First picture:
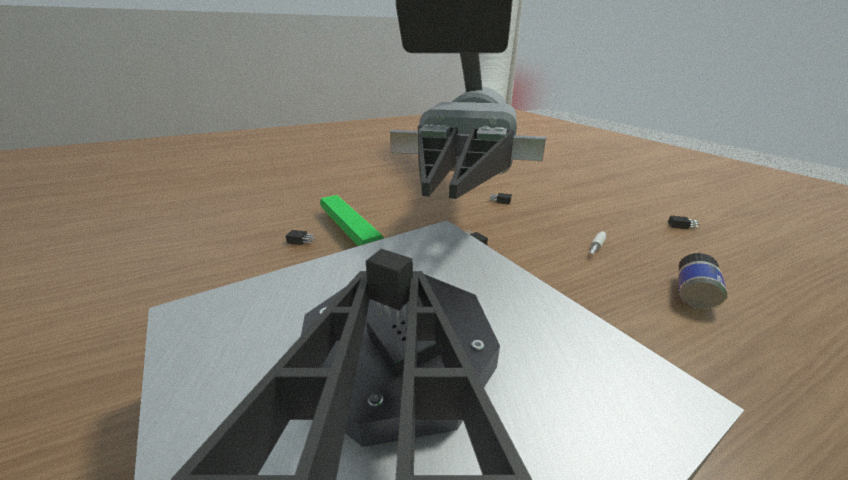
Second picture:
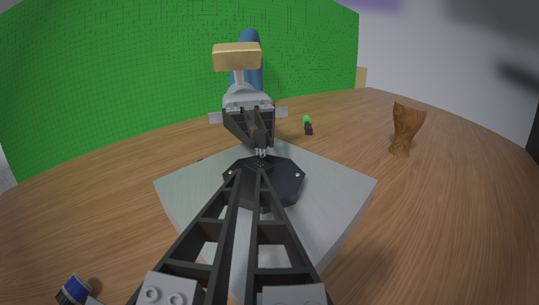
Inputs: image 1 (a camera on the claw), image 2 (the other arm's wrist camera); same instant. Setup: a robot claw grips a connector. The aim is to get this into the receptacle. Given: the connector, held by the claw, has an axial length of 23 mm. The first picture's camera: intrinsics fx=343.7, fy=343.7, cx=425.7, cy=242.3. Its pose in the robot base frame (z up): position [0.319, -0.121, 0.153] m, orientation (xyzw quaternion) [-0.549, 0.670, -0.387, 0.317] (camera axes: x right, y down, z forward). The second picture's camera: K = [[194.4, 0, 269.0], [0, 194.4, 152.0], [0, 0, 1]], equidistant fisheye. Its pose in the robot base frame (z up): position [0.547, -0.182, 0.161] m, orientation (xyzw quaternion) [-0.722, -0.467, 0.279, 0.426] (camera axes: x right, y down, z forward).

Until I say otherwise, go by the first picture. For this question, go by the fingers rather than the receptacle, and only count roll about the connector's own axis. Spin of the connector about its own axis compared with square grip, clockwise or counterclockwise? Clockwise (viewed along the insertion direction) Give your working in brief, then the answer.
Across its lower end, its midline runs from [382, 312] to [402, 321]
Square in the fingers, that would run from [380, 316] to [404, 316]
So it's rolled about 29° clockwise
Answer: clockwise
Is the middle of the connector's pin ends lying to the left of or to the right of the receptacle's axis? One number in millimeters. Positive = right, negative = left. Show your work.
Lower end at [392, 316], receptacle at [403, 330]
Gap along the axis ≈ 8.5 mm
Pushed straight in, it lands at [393, 335]
Its miss has a component of 10.3 px left
Scale that way ≈ 2.91 px/mm
Offset = 10.3 / 2.91 = 3.5 mm
Answer: -3.5
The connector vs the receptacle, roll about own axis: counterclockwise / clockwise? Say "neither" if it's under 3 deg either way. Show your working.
Across its lower end, its midline runs from [382, 312] to [402, 321]
Matched to the receptacle, that would run from [386, 309] to [398, 324]
So it's rolled about 28° counterclockwise
Answer: counterclockwise
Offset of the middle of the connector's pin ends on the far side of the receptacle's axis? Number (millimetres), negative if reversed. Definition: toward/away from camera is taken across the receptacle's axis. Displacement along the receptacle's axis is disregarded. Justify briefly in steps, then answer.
The first picture: lower end at [392, 316], receptacle at [403, 330]
The second picture: lower end at [261, 154], receptacle at [258, 164]
Let g be the gap along the axis, d the offset away from the first picture's camera, and s the offset to the right in the first picture
s ≈ -3.6 mm
In the first picture it looks 4.5 mm out along the axis: 0.72 g + 0.7 d + 0.01 s = 4.5
In the second picture it looks 8.8 mm out along the axis: 0.85 g - 0.51 d - 0.14 s = 8.8
Solving: g = 8.4 mm, d = -2.2 mm
Answer: -2.2
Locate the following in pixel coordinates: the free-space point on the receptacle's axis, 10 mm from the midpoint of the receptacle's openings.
[402, 308]
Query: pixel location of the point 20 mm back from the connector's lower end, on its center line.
[389, 267]
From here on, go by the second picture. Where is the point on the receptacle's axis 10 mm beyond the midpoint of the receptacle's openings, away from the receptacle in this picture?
[258, 154]
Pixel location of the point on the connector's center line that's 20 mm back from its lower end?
[260, 134]
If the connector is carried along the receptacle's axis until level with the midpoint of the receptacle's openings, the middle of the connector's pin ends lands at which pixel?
[261, 162]
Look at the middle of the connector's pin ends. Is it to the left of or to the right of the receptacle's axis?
right
